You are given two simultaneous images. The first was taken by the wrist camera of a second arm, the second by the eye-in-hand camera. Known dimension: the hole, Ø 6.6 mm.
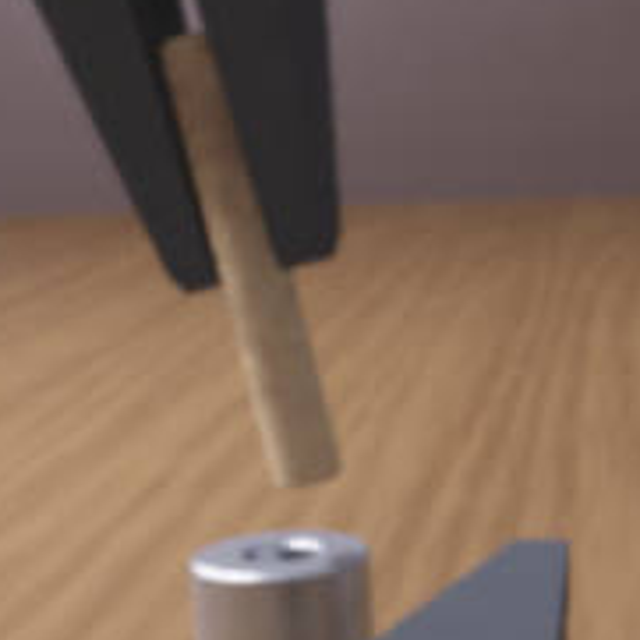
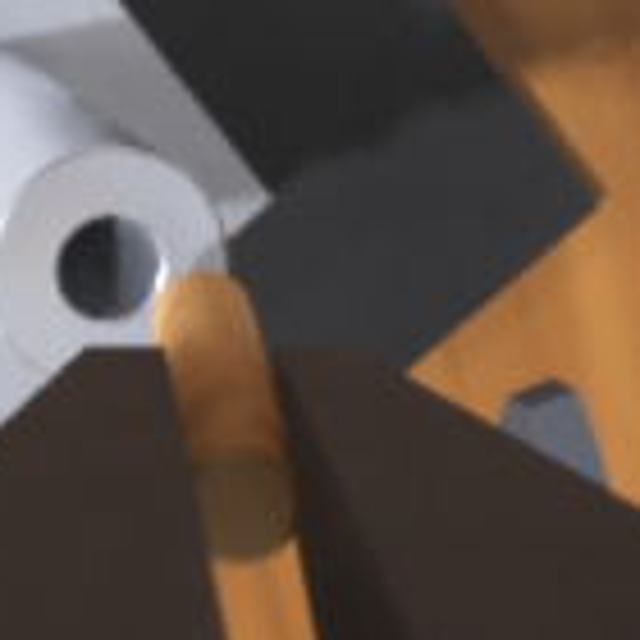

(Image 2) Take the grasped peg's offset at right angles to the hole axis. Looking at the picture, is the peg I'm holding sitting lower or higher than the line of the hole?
lower

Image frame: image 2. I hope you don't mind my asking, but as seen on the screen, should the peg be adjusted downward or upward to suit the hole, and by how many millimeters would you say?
Upward, 1.6 mm

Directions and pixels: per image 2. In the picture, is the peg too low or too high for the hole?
It's too low in the picture.

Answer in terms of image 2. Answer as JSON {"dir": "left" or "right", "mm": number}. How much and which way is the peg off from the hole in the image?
{"dir": "right", "mm": 4.1}

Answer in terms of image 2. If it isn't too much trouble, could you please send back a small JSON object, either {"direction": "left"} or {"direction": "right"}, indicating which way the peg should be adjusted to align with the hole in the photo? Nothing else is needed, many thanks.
{"direction": "left"}

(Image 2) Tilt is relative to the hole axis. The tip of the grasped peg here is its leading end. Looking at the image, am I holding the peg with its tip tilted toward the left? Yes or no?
No
